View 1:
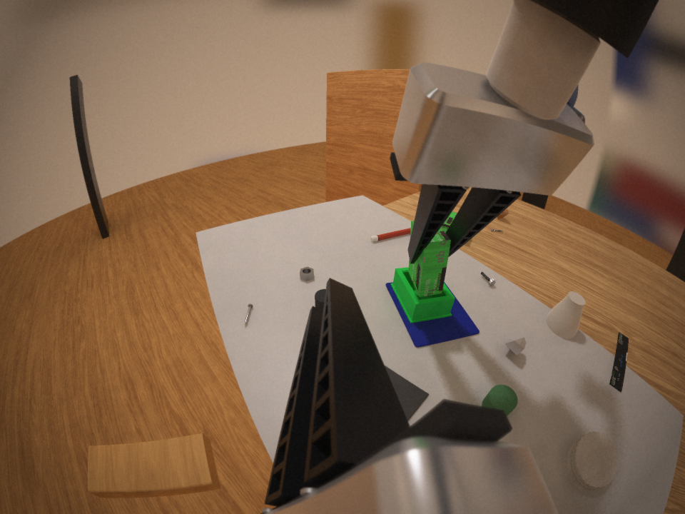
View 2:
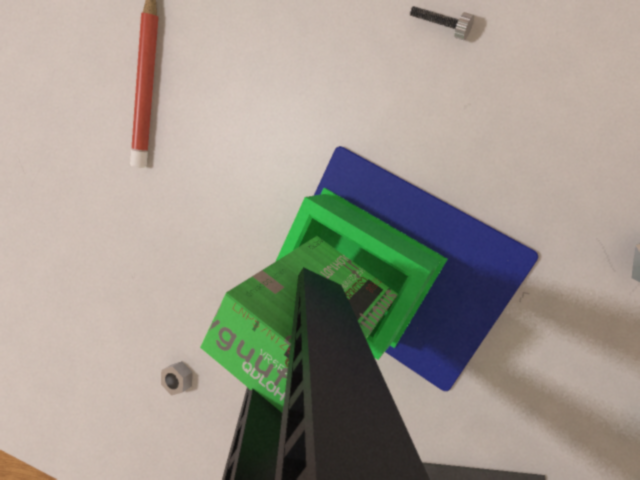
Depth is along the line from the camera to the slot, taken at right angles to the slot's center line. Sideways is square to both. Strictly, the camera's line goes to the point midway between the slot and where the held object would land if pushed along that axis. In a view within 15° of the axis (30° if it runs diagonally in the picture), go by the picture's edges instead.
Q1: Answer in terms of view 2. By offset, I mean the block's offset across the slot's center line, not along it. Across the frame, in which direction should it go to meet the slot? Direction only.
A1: left
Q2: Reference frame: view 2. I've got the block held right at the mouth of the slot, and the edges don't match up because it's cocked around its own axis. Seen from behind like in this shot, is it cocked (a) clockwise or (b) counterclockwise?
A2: a
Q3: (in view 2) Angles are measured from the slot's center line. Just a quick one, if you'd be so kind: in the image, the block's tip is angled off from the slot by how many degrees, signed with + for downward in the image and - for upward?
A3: -7°
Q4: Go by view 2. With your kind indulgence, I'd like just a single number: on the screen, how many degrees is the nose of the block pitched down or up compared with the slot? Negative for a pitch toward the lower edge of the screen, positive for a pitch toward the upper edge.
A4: +7°
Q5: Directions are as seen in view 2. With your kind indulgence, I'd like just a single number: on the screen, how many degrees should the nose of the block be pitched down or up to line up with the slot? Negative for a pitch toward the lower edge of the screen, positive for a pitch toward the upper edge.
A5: -7°
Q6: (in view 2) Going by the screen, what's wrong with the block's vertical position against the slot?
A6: It's low
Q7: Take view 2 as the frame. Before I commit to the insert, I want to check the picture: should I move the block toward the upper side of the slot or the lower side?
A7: Move it toward the upper side in the picture.
